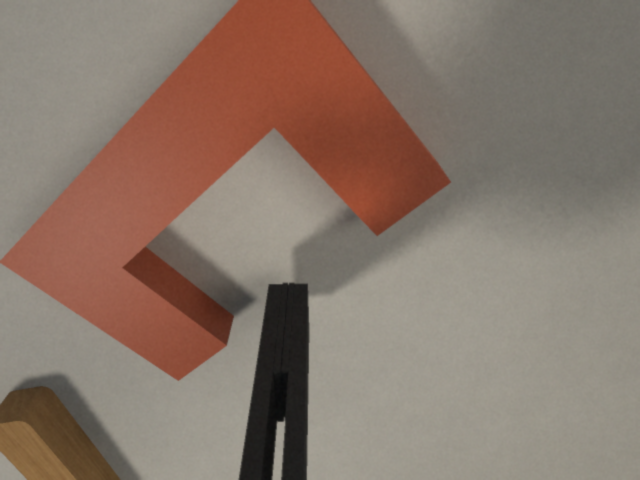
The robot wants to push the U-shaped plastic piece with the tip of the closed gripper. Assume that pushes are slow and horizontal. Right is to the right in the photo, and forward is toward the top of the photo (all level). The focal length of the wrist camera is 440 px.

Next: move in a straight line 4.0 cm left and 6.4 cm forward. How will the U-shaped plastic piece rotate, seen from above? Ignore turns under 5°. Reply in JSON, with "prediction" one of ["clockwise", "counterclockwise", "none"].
{"prediction": "none"}

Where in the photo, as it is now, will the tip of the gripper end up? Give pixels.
(126, 112)
